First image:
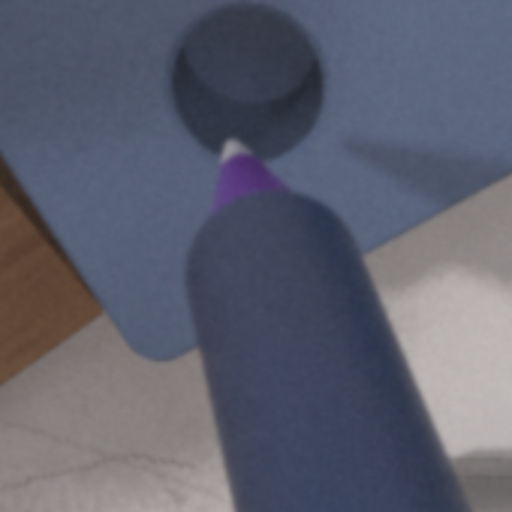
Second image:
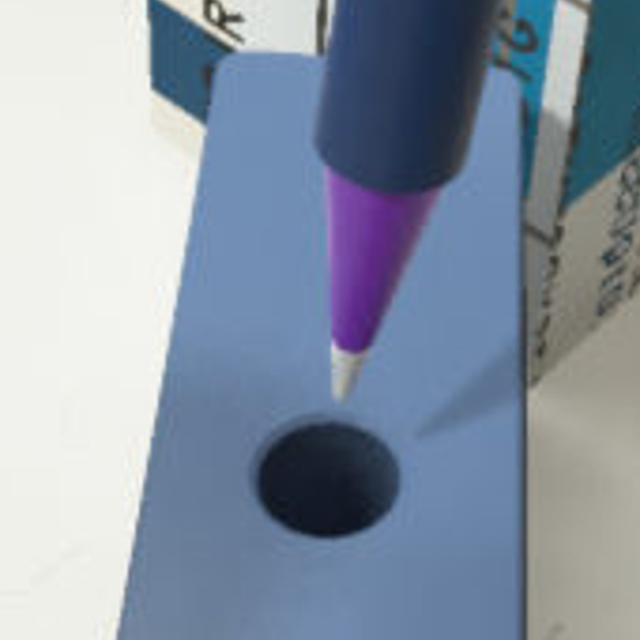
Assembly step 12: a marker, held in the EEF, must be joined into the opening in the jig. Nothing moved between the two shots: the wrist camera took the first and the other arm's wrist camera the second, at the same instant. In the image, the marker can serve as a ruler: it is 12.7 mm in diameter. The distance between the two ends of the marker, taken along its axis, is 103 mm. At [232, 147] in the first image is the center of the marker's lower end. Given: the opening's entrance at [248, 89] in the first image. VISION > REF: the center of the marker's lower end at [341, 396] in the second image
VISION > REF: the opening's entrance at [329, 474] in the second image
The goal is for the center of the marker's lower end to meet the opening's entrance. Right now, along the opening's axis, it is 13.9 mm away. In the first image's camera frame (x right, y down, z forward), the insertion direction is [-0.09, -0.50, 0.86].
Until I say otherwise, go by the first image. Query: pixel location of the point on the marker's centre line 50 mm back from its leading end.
[310, 389]
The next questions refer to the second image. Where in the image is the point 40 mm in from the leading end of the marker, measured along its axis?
[410, 46]
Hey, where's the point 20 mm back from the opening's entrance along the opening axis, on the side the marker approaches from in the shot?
[337, 336]
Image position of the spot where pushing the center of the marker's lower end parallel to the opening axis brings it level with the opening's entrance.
[335, 489]
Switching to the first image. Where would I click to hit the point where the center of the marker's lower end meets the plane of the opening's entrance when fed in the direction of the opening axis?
[235, 105]
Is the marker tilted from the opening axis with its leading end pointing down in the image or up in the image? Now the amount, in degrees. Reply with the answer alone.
up, 2.6°
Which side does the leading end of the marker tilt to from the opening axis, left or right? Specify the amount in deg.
left, 6.3°
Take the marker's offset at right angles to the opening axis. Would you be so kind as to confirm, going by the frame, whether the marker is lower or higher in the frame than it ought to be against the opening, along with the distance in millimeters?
Lower, 1.5 mm
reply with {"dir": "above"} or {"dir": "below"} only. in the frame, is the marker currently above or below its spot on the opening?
{"dir": "below"}
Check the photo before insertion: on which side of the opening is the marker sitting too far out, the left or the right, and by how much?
The left, 1.3 mm
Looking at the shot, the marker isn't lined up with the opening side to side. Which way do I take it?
Right
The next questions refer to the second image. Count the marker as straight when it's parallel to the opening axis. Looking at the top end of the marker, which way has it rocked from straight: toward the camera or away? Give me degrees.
Away from the camera, 4.3°
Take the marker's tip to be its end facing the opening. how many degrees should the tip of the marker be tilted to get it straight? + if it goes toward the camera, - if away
-4.3°
